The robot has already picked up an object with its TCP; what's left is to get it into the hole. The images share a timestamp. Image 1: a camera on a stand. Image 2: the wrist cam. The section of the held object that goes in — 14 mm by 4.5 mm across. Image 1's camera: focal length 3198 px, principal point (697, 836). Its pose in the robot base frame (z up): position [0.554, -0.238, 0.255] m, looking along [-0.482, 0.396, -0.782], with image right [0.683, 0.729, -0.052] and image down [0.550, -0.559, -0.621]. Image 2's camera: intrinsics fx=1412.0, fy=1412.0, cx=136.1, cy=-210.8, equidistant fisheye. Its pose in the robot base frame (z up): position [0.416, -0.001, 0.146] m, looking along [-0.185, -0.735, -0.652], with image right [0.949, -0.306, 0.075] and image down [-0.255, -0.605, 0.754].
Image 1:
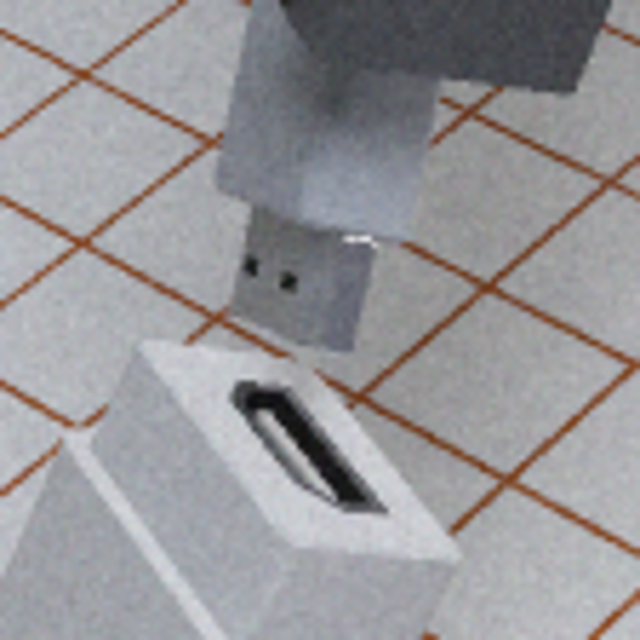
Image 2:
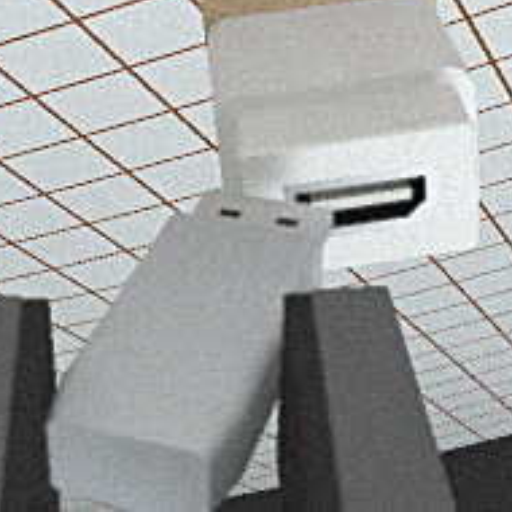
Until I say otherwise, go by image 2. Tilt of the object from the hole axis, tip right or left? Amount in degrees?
20 degrees right
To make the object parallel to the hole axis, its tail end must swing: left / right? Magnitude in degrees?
20 degrees right
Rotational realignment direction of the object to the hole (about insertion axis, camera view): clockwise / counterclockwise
counterclockwise
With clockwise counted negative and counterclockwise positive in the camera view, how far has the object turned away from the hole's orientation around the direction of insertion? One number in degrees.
-7°
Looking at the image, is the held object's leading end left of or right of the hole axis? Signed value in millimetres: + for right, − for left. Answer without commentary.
-10.1
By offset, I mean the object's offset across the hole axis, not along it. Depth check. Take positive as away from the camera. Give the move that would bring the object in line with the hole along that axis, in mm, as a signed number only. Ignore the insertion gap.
+3.4
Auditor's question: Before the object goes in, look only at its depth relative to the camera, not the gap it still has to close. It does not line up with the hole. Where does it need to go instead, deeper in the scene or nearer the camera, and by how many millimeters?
Deeper in the scene, 3.4 mm
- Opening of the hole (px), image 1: (300, 445)
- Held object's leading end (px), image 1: (282, 332)
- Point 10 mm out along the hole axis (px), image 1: (354, 335)
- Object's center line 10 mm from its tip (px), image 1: (310, 204)
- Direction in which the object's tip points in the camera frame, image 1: [-0.25, 0.94, 0.23]
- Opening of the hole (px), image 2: (362, 204)
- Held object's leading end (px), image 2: (269, 214)
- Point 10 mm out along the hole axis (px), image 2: (374, 251)
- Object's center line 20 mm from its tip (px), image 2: (212, 320)
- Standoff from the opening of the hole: 3.6 mm
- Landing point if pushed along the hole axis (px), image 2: (267, 198)
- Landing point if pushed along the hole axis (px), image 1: (264, 371)
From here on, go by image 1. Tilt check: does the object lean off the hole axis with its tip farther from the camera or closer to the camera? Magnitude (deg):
16 degrees closer
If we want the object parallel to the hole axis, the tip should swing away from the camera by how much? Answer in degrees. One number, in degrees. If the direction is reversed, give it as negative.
16
